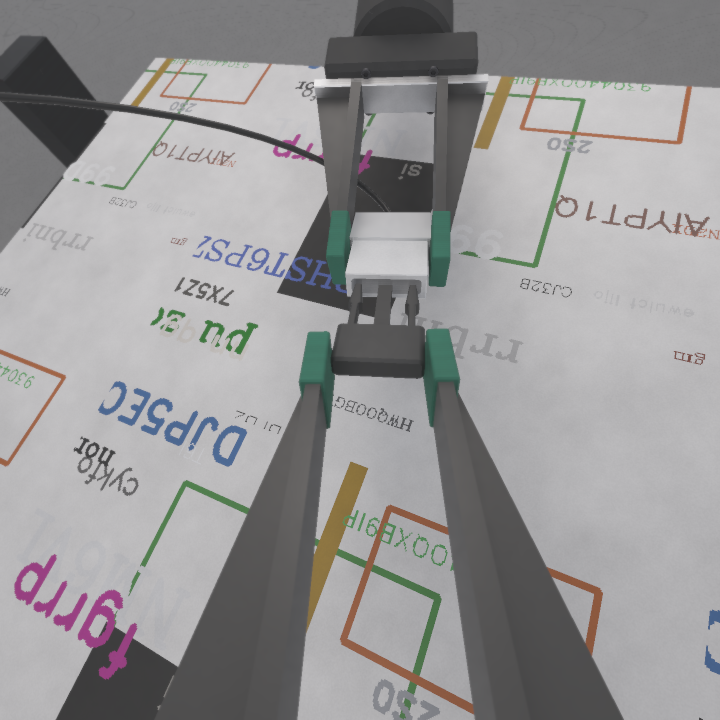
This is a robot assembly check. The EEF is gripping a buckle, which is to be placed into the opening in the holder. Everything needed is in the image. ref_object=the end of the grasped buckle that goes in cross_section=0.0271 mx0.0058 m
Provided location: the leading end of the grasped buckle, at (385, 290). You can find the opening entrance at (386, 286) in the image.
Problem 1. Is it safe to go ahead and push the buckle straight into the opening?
Yes. It's lined up and straight, so slide it straight in.

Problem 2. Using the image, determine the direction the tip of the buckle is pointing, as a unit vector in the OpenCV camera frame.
[0.11, -0.70, 0.71]

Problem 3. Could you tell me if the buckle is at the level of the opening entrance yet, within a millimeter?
No

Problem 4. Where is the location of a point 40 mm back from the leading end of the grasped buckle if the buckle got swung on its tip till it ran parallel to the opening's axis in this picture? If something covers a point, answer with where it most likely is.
(378, 359)

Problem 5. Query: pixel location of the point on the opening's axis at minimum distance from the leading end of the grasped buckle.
(385, 290)
